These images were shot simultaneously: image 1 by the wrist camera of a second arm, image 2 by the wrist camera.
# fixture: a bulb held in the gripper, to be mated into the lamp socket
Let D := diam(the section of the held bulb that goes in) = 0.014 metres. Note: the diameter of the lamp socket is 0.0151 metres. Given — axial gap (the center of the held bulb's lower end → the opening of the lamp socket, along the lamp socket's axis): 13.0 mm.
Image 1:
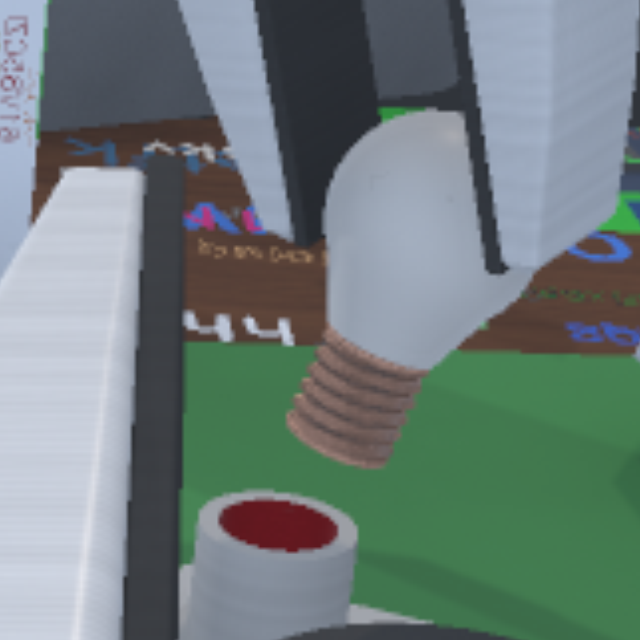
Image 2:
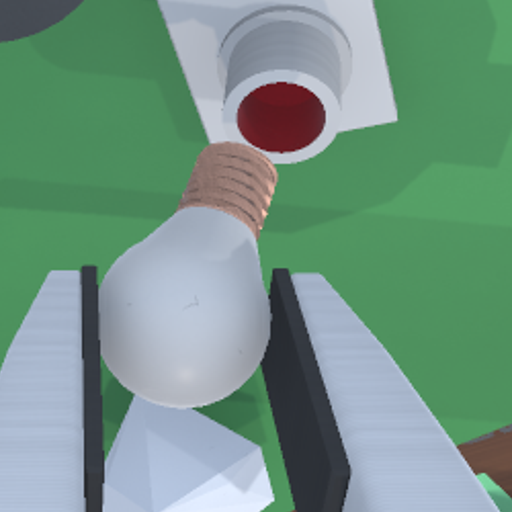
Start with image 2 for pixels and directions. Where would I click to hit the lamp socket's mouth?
(280, 118)
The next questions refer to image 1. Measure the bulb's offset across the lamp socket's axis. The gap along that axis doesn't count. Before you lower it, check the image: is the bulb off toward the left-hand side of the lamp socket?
No
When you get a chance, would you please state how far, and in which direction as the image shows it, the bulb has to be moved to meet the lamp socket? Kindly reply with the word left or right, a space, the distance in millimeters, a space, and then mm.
left 5.7 mm
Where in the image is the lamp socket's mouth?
(278, 525)
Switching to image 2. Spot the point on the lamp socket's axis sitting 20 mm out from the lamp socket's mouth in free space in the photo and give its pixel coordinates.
(275, 195)
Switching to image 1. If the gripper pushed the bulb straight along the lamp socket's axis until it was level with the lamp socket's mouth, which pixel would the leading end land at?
(323, 540)
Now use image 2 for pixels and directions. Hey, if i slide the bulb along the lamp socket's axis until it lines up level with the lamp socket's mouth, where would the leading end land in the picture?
(243, 120)
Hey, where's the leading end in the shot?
(238, 167)
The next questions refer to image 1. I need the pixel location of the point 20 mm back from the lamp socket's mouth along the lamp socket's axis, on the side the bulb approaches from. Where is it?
(296, 375)
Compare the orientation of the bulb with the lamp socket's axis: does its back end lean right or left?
right
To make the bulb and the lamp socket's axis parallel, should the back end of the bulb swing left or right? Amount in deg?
left, 16 deg
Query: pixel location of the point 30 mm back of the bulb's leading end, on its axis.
(434, 222)
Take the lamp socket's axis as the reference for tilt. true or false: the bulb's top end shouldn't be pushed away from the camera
true
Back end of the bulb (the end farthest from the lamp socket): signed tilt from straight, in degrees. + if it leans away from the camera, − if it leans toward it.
4°
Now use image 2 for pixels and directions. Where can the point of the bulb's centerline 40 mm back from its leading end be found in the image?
(160, 374)
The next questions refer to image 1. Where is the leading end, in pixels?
(335, 442)
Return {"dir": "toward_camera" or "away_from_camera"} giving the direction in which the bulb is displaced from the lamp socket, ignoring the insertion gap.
{"dir": "toward_camera"}
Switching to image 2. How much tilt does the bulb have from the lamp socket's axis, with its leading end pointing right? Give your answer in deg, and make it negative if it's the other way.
12
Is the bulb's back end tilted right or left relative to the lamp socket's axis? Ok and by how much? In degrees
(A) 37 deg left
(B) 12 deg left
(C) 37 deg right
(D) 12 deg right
B
